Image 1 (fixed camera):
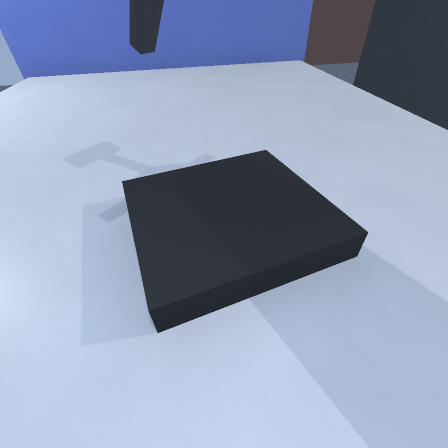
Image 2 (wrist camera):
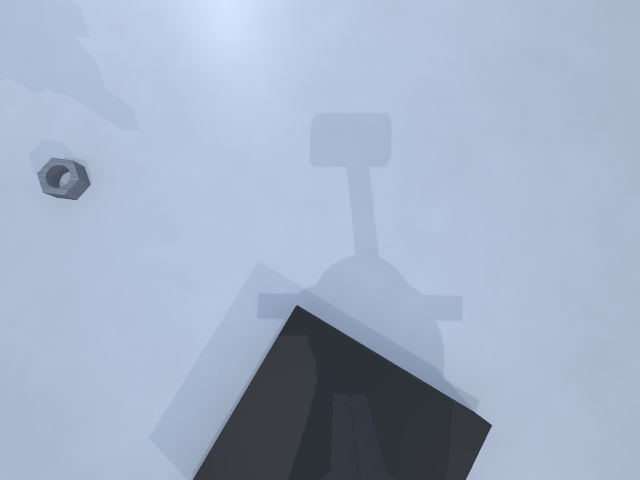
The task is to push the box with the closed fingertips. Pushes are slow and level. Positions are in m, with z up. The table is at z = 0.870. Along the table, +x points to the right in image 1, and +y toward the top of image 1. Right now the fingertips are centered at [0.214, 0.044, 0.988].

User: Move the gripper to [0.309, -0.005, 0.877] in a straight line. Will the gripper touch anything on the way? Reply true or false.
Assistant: true
